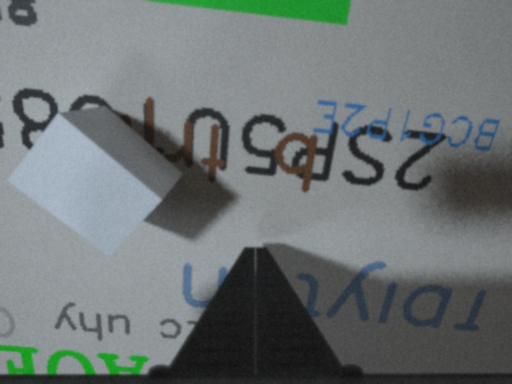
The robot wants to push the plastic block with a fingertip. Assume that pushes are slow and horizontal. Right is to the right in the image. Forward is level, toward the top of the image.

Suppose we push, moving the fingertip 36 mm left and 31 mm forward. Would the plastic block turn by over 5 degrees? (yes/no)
yes

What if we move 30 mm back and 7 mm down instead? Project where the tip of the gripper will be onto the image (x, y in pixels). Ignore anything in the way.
(255, 308)

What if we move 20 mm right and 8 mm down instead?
(308, 242)

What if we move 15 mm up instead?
(255, 277)
